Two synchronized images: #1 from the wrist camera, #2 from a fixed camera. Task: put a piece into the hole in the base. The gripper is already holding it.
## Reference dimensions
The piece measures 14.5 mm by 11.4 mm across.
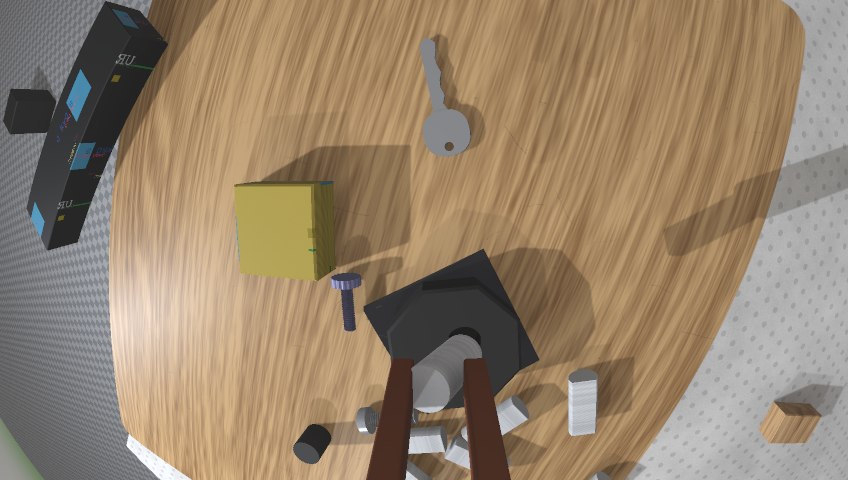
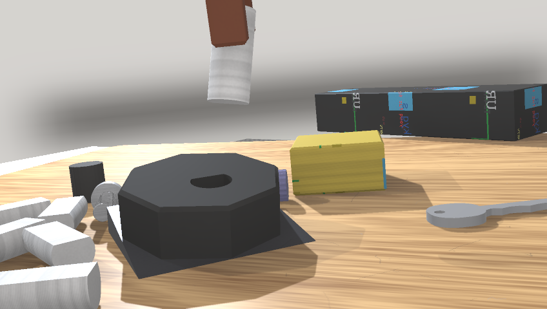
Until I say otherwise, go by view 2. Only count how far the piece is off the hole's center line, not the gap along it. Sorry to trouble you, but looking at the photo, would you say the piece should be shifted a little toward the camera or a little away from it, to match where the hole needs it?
toward

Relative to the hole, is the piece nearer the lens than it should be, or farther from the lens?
Farther

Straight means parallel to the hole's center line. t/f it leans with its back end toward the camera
false

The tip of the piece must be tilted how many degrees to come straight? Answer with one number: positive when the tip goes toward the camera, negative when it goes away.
-21°

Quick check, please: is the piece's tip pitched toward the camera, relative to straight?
Yes

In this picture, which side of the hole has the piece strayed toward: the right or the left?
It has strayed toward the right.

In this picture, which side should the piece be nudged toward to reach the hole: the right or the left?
It should be nudged toward the left.

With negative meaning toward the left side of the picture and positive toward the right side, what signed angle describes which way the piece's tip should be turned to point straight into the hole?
+7°

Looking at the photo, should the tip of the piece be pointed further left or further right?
It should be pointed further right.
